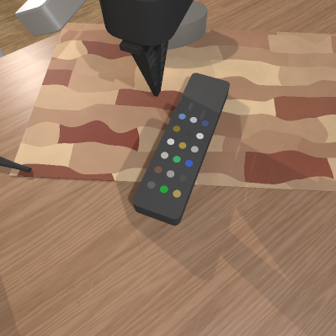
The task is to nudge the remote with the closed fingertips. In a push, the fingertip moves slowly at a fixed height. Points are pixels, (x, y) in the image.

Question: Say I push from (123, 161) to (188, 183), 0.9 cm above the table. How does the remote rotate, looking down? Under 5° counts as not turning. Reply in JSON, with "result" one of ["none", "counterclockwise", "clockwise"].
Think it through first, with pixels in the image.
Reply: In the image, it goes mostly right.
The center of mass is at (186, 140).
The push's line passes below the center of mass.
Pushing right, below the center of mass, turns it counterclockwise.
Answer: {"result": "counterclockwise"}
